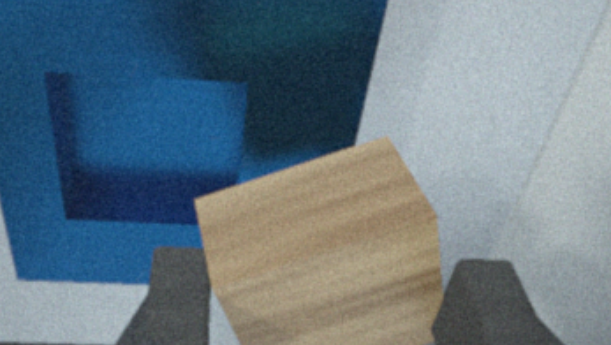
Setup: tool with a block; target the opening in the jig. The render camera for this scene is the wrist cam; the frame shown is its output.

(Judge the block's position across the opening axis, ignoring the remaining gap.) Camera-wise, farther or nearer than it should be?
Farther

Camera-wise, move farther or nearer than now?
Nearer

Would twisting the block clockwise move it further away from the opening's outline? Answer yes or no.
No

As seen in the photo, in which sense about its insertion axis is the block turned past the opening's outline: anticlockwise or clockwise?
anticlockwise

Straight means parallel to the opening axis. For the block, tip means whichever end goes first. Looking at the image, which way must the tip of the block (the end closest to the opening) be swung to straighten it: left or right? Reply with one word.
right

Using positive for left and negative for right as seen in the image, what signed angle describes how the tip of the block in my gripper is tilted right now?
10°

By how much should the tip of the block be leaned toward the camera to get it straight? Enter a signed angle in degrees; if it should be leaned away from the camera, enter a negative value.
-2°

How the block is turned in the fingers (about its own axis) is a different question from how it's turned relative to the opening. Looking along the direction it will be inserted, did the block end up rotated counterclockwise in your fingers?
Yes

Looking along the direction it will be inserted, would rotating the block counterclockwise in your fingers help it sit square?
No

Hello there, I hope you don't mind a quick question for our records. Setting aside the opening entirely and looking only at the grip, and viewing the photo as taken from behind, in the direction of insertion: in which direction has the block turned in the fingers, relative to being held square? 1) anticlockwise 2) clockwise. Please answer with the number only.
1

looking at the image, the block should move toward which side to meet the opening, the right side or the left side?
the left side

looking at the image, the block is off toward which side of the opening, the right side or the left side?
the right side
